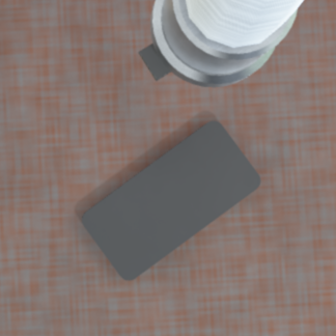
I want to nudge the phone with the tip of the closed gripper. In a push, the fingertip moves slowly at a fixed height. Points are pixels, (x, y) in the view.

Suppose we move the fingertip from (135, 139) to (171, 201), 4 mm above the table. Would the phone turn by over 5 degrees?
No.
